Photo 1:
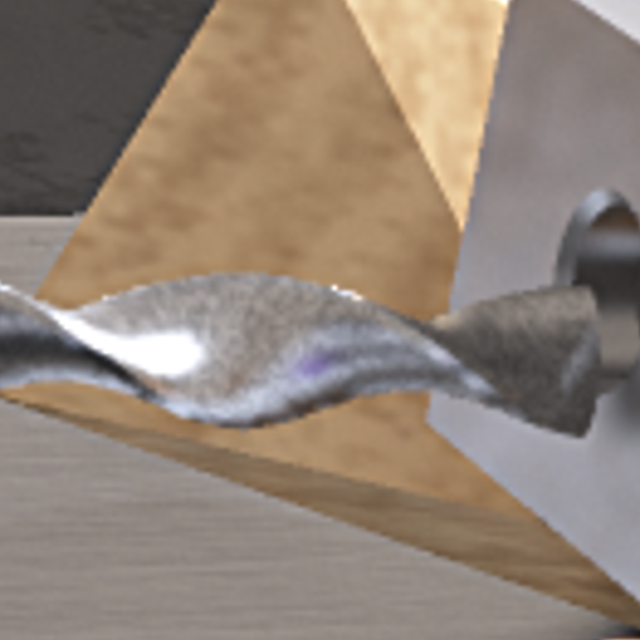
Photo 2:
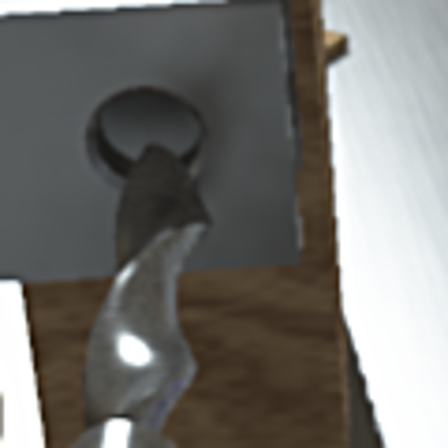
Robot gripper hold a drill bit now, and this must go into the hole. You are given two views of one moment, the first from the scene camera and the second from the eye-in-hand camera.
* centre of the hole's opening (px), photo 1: [600, 292]
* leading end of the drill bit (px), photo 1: [583, 361]
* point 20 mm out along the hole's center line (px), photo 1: [307, 284]
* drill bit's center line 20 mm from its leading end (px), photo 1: [289, 352]
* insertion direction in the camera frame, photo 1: [0.95, -0.02, 0.31]
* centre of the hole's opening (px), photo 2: [147, 142]
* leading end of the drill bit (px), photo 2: [171, 180]
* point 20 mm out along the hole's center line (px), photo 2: [126, 249]
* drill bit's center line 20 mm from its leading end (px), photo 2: [152, 291]
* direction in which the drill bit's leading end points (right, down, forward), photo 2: [-0.02, -0.32, 0.95]
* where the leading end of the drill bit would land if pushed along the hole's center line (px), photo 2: [172, 173]
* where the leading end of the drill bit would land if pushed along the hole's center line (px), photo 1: [604, 361]
